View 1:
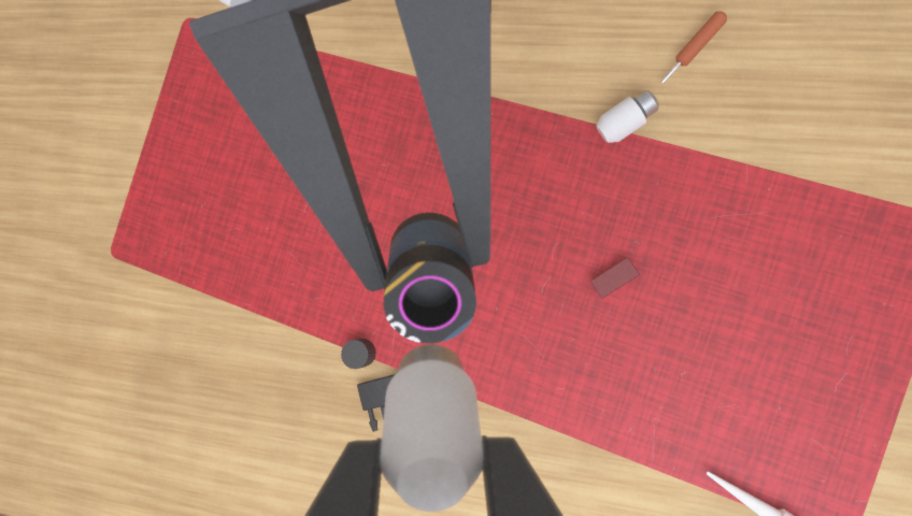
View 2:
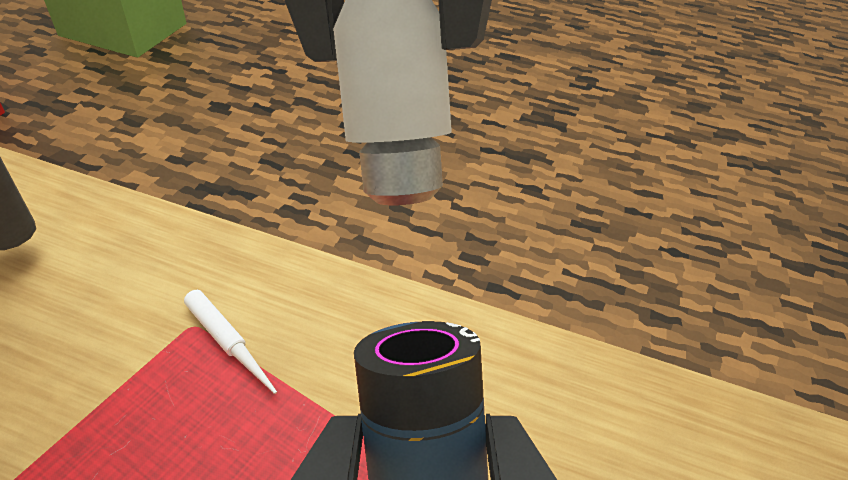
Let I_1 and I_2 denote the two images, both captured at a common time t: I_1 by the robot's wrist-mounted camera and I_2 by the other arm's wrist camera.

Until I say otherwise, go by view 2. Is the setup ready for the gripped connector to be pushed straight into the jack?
Yes. It's lined up and straight, so slide it straight in.
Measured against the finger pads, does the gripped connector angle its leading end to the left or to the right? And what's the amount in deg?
0°
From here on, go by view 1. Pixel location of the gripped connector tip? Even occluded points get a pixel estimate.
(430, 366)
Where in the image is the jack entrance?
(430, 303)
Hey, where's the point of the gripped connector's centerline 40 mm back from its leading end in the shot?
(432, 472)
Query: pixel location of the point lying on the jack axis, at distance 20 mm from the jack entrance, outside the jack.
(430, 336)
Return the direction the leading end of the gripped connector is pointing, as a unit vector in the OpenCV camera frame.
[-0.04, -0.42, 0.91]
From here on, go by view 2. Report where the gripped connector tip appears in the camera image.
(404, 199)
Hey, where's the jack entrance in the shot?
(417, 345)
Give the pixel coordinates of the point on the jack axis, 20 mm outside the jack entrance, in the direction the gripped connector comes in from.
(409, 265)
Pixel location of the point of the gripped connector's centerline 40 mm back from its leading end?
(387, 8)
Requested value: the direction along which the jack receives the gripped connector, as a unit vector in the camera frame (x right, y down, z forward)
[0.08, 0.96, 0.25]
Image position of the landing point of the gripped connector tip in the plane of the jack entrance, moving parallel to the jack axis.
(417, 345)
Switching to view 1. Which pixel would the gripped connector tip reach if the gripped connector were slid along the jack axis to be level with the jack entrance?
(430, 303)
